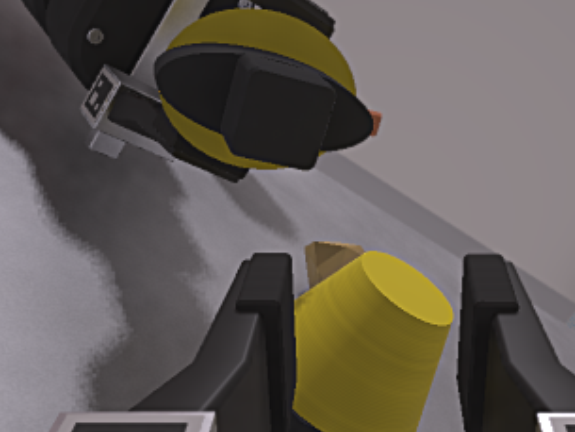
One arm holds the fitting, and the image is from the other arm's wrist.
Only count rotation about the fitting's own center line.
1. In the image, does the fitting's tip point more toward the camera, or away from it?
Toward
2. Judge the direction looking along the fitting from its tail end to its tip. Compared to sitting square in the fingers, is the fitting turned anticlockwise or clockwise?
Clockwise
